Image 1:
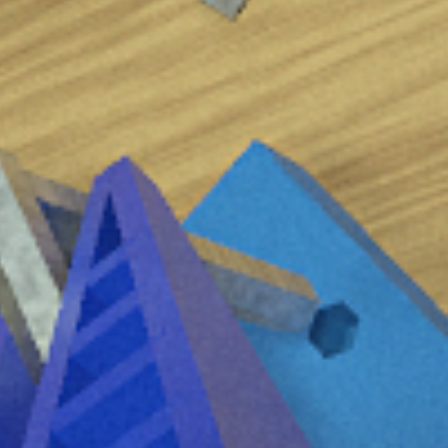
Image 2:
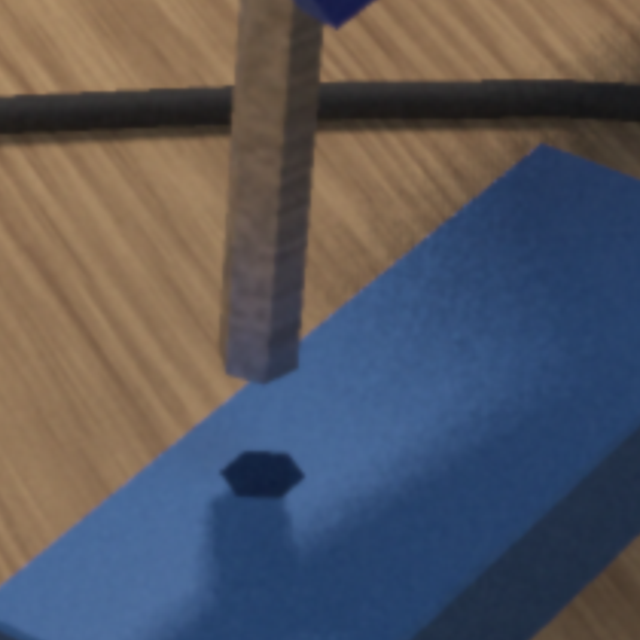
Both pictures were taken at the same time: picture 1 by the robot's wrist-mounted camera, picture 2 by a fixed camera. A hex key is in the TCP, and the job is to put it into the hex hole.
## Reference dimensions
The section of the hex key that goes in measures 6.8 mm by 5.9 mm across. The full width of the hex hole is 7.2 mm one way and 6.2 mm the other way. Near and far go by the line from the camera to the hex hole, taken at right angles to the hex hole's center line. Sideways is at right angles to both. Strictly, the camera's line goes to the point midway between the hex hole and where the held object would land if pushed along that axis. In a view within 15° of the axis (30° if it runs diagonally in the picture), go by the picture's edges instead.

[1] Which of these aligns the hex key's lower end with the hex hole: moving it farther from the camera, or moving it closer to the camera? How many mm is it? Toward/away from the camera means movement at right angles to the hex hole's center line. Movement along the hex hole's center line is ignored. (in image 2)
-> 1.0 mm closer

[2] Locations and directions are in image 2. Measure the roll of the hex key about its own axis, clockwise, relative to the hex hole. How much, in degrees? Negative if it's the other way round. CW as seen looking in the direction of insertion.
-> 13.2

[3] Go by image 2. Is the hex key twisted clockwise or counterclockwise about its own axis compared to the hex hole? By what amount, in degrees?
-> 13.2° clockwise
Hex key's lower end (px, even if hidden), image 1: (295, 305)
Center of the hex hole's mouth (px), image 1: (333, 329)
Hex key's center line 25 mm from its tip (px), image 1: (170, 261)
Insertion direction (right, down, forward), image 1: [0.57, 0.28, 0.78]
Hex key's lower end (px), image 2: (257, 363)
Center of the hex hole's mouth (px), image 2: (262, 474)
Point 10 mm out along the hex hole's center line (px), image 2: (261, 376)
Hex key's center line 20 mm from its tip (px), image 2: (271, 155)
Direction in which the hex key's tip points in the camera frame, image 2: [-0.06, 0.80, 0.59]
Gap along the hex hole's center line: 10.6 mm
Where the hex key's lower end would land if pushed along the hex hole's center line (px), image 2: (258, 467)
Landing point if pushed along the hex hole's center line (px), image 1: (341, 327)

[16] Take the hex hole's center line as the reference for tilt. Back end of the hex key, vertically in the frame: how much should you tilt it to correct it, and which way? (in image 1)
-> 3.4°, up
